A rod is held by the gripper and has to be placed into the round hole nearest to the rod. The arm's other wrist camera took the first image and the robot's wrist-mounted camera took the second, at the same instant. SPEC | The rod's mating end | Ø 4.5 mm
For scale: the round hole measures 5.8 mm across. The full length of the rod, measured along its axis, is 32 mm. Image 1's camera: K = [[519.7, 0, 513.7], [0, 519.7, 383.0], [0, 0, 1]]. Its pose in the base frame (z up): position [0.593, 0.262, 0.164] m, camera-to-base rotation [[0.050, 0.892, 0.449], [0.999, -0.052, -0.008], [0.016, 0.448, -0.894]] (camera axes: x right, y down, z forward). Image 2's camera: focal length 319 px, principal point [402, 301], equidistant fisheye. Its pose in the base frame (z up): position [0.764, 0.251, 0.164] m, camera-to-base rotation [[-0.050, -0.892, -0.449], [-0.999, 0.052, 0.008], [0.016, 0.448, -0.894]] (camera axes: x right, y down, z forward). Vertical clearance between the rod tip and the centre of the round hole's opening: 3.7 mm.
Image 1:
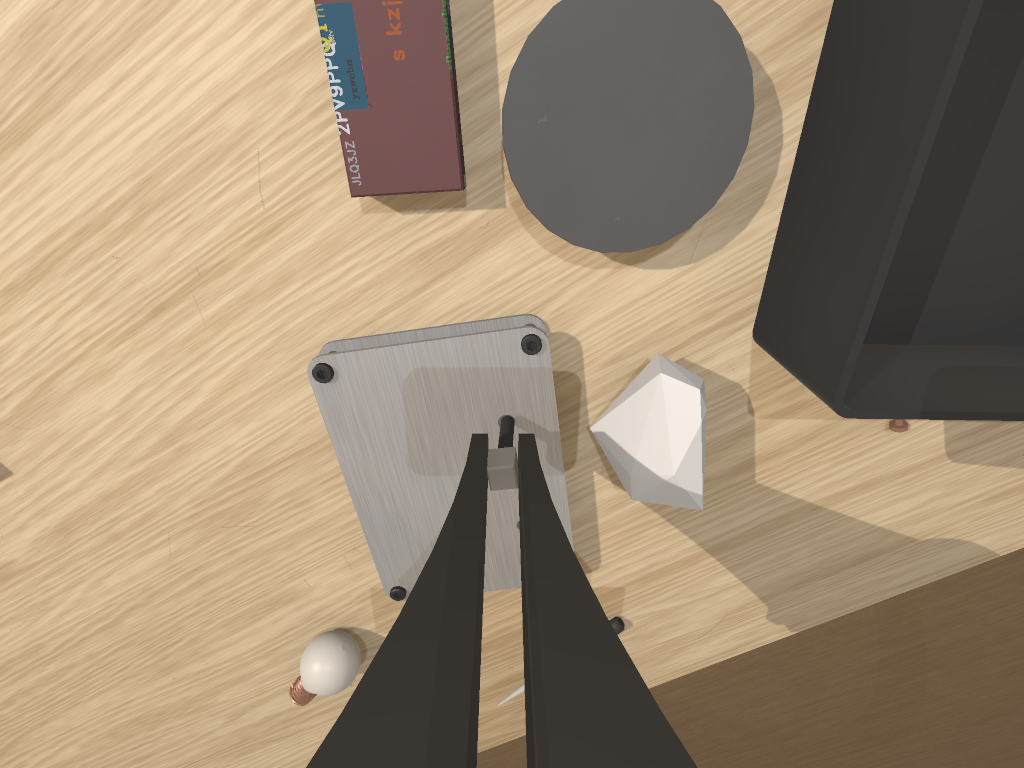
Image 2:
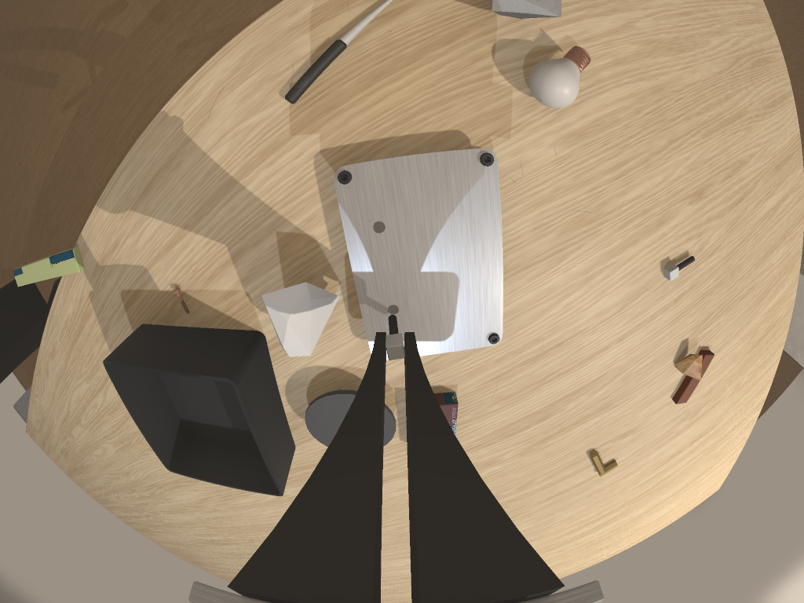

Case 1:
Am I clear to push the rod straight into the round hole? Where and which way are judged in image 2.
Not yet. Tilt the rod's rear end 3 degrees left, pivoting on its tip. Shift the rod 3 mm toward the camera. Then push it straight in.
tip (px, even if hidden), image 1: [507, 420]
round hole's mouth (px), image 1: [506, 422]
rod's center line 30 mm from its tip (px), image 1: [502, 475]
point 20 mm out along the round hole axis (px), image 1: [507, 456]
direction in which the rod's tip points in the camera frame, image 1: [0.04, -0.44, 0.89]
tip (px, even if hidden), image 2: [392, 318]
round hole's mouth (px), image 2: [393, 309]
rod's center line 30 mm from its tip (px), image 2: [395, 351]
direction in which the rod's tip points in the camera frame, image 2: [-0.07, -0.45, 0.89]
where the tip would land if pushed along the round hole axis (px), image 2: [392, 314]
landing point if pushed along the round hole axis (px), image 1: [507, 415]
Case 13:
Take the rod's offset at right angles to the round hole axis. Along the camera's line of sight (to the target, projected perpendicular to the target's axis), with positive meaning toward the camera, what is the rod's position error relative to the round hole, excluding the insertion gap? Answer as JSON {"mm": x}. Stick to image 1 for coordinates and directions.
{"mm": 3}
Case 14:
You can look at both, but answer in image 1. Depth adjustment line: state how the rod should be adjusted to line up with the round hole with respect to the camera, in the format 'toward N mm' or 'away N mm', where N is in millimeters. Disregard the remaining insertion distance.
away 3 mm
